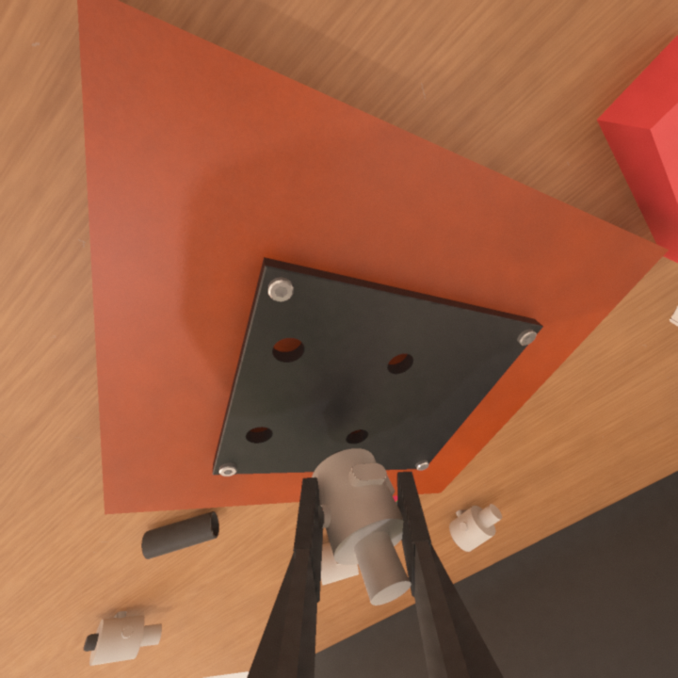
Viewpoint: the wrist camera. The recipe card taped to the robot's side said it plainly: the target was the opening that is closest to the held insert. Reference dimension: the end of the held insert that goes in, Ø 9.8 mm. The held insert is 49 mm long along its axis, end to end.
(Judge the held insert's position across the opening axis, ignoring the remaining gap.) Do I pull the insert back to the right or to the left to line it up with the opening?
right

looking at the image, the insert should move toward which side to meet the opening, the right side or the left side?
the right side

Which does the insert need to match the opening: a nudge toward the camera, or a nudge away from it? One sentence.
It needs a nudge away from the camera.

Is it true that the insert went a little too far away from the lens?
No

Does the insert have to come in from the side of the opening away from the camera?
No

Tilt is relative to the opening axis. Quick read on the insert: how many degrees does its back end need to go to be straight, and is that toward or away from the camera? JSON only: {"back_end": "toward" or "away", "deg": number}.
{"back_end": "away", "deg": 4}

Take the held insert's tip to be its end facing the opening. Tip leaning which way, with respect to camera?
Away from the camera.

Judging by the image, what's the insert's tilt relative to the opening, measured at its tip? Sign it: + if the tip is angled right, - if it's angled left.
-6°

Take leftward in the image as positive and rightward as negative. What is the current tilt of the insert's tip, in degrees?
6°
